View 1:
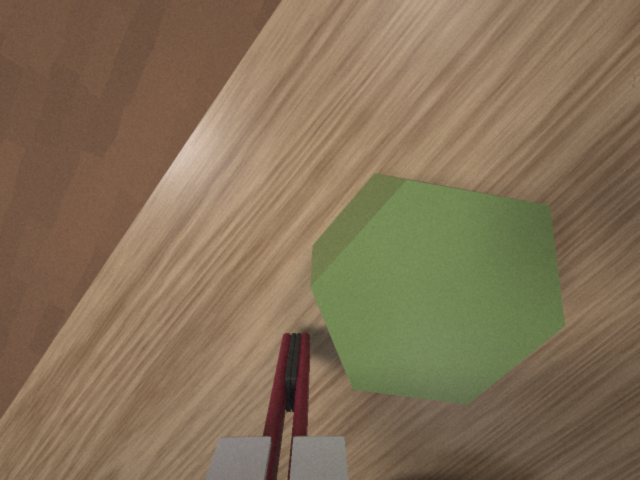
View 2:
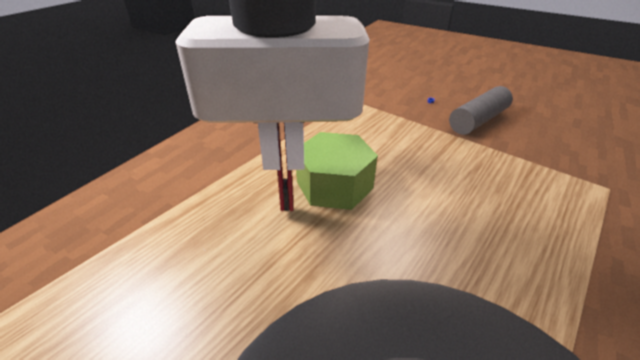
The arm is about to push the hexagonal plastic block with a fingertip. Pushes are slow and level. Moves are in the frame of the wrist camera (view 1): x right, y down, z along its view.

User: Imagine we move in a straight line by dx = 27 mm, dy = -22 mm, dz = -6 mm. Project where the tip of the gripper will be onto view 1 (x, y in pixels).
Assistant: (356, 303)

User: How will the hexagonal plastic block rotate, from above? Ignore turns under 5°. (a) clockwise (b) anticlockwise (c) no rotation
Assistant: c
